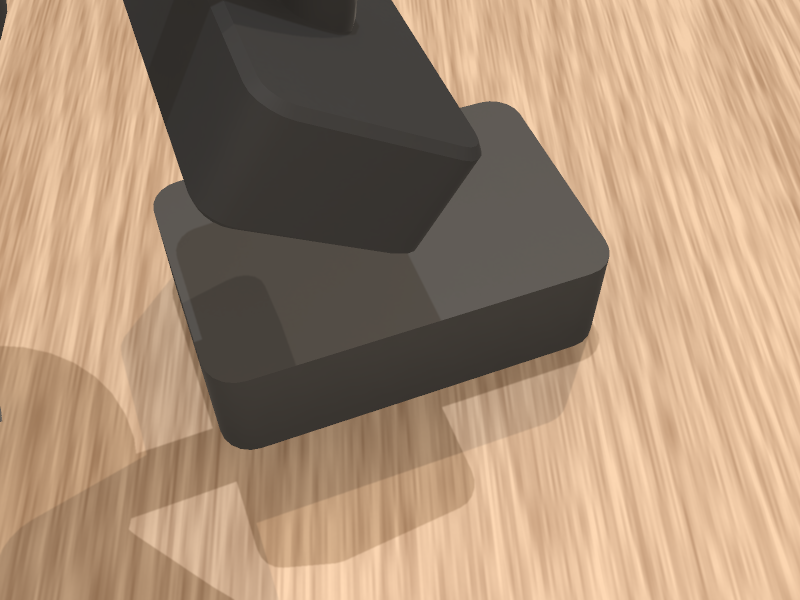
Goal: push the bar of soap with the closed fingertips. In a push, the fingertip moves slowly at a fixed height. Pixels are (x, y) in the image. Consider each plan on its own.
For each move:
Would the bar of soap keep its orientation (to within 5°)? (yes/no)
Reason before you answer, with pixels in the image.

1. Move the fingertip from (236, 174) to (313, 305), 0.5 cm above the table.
Center of mass: (378, 264)
Looking along the push, its line passes 1.7 cm right of the center of mass.
Pushing on the right turns it counterclockwise.
Answer: no

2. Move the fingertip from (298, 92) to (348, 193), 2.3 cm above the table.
Center of mass: (378, 264)
Looking along the push, its line passes 0.1 cm right of the center of mass.
That leaves almost no lever to turn it.
Answer: yes
